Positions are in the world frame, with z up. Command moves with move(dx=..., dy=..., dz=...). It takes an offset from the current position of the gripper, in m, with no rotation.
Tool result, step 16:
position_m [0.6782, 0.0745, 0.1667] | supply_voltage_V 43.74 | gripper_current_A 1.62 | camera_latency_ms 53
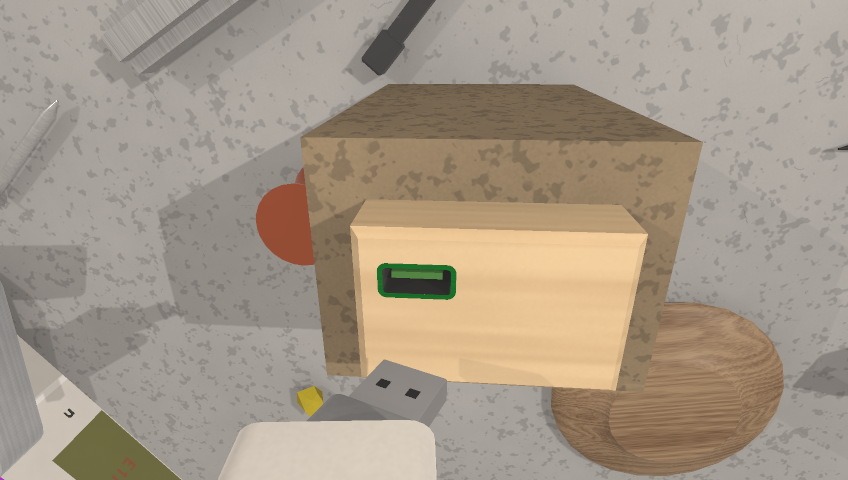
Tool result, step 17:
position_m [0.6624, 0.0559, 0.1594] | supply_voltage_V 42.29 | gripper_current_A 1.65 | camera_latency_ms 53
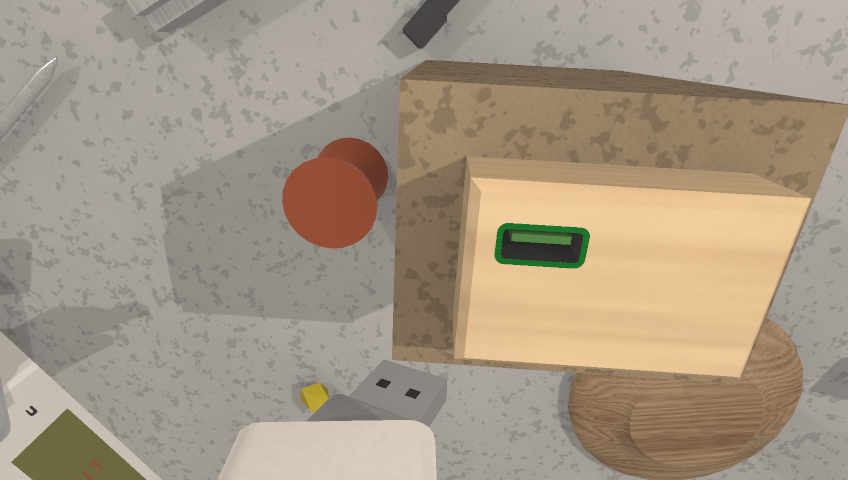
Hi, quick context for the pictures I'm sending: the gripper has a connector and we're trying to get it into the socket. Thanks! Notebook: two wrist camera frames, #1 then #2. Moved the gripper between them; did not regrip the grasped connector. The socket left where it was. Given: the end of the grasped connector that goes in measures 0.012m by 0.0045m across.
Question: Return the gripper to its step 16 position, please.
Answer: move(dx=0.0158, dy=0.0186, dz=0.0073)
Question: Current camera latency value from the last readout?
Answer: 53 ms
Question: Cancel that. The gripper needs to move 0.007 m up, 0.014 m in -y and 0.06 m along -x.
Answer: move(dx=-0.0600, dy=-0.0140, dz=0.0070)
